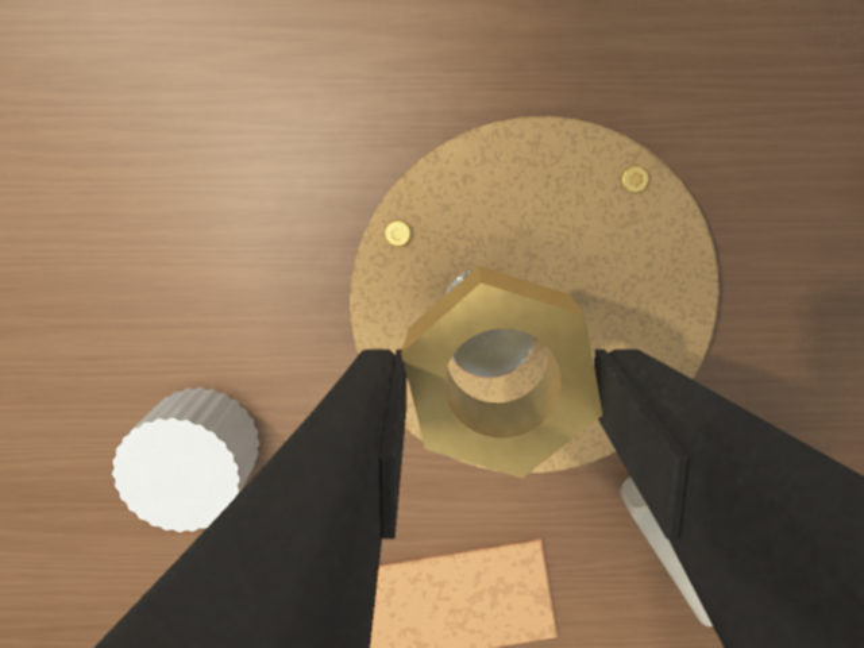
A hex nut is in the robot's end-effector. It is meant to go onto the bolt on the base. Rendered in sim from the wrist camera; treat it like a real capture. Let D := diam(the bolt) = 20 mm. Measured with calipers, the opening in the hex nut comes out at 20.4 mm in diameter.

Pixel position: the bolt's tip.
[489, 339]

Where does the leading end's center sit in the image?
[497, 354]

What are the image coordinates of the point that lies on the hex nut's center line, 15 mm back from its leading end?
[501, 380]

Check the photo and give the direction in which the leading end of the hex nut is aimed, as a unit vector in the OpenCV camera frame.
[0.04, -0.26, 0.96]

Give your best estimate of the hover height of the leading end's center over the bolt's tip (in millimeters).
16 mm

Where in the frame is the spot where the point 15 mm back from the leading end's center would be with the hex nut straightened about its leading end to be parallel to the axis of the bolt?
[505, 381]

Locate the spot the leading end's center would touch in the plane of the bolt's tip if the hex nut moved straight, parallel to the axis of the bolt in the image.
[490, 331]

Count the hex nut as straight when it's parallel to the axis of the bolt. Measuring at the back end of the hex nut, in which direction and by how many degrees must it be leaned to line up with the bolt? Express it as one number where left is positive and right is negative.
-2°

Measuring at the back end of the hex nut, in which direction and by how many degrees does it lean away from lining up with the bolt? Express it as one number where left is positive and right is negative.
+2°

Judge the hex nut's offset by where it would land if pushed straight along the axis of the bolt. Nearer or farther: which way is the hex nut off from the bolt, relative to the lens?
Nearer

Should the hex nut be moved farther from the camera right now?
Yes

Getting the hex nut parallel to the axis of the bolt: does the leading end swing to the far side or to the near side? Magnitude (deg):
Near side, 2°
